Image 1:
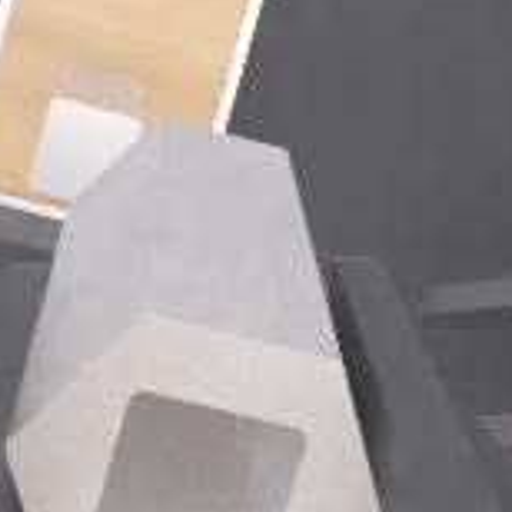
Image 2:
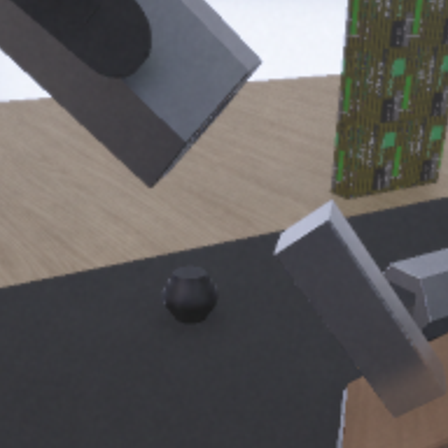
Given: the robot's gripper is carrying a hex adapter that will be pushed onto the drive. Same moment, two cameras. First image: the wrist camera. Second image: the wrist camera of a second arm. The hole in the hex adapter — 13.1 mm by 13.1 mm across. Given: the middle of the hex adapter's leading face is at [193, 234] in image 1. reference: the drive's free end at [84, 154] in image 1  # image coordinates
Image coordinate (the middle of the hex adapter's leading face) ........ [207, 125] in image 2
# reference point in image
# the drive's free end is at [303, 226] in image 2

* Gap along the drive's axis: 26 mm
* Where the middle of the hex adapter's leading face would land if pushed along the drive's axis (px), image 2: [296, 251]
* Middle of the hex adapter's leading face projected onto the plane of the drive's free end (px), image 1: [181, 180]
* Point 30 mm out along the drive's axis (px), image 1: [72, 213]
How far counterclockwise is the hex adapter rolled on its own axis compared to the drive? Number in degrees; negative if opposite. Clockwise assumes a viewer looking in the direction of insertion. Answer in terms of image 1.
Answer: +1
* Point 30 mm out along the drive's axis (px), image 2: [209, 92]
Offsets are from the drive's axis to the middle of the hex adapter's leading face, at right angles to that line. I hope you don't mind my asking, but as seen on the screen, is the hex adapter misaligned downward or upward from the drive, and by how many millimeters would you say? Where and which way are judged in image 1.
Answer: Downward, 4 mm
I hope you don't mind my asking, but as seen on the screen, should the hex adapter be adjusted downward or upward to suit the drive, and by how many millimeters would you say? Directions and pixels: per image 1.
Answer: Upward, 4 mm
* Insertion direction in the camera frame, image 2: [0.60, 0.72, 0.35]
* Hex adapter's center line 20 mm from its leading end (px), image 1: [194, 334]
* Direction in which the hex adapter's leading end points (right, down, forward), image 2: [0.73, 0.64, 0.26]
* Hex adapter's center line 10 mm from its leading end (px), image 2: [161, 80]
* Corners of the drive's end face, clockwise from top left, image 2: [281, 233], [333, 198], [328, 219], [273, 255]
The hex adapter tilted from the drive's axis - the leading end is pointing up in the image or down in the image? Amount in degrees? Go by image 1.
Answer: 10° up
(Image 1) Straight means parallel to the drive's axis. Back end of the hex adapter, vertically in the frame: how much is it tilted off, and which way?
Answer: 10°, down
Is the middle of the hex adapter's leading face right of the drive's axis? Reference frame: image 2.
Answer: No
